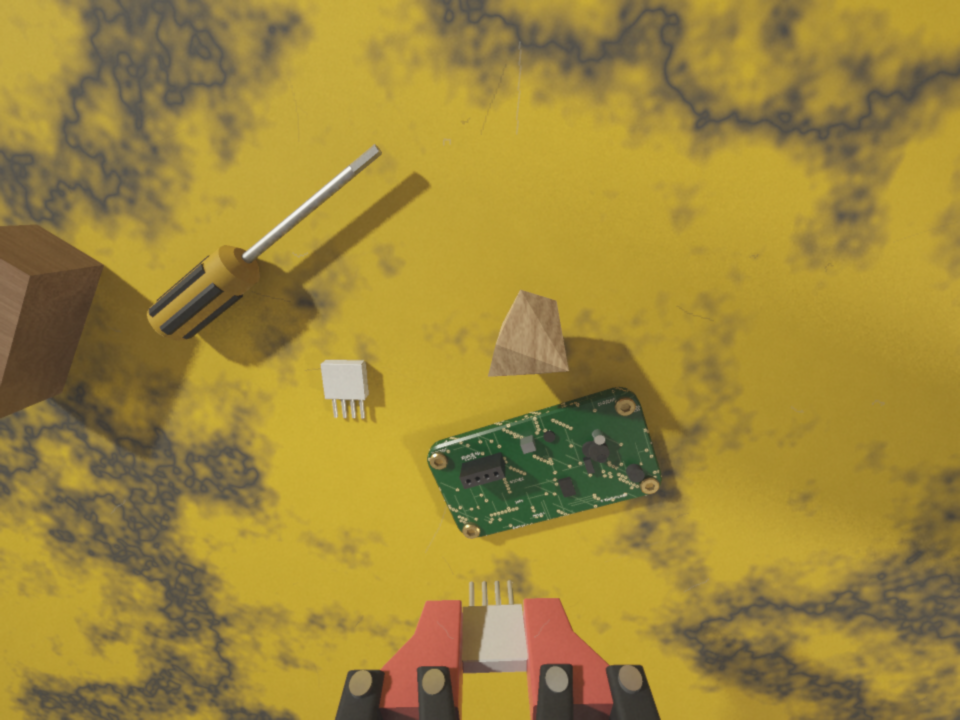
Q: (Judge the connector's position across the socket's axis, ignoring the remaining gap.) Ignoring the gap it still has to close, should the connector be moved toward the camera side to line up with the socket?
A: Yes
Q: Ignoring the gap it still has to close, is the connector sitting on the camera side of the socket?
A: No
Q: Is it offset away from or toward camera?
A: Away
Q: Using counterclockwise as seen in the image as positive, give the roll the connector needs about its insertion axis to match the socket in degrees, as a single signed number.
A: 20
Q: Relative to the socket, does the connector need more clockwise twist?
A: No.
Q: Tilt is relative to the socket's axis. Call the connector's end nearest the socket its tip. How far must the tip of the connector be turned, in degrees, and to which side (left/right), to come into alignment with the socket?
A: 6 degrees, right
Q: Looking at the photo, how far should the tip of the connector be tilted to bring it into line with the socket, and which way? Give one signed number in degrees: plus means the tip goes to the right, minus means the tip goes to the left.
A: 6°
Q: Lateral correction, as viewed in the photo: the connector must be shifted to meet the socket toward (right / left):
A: Left
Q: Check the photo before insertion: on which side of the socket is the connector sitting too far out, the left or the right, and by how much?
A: The right, 5.7 mm
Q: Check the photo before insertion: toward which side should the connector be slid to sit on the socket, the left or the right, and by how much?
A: The left, 5.7 mm
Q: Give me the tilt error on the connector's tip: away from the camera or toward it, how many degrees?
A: Toward the camera, 3°
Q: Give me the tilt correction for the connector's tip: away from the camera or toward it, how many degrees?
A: Away from the camera, 3°
